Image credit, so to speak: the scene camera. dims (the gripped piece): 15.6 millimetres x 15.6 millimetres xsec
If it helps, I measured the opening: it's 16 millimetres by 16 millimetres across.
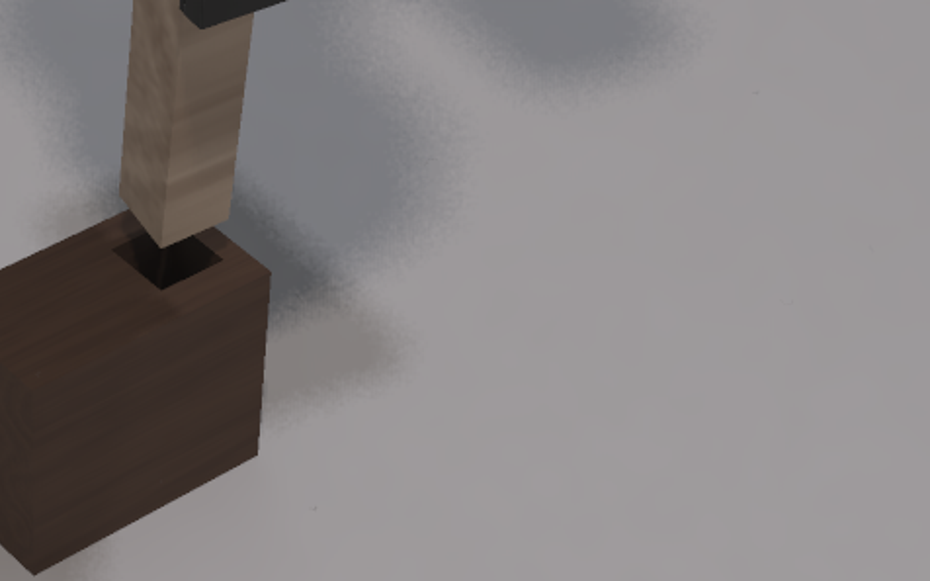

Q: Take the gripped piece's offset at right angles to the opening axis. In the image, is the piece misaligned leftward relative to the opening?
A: No

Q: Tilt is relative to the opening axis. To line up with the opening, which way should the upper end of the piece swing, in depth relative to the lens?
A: Away from the lens

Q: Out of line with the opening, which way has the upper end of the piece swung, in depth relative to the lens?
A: Toward the lens

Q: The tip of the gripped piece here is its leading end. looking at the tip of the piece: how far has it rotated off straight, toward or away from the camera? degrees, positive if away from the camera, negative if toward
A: +11°

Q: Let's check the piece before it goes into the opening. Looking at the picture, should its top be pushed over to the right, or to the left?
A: Left

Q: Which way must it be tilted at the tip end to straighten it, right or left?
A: right

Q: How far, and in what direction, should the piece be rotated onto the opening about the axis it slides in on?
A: 6 degrees counterclockwise

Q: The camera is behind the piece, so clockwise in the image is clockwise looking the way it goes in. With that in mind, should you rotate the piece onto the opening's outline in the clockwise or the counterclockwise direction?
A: Rotate it in the counterclockwise direction.

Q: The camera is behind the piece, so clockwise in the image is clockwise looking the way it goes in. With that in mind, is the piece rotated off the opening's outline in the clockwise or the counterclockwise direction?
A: It's rotated off in the clockwise direction.
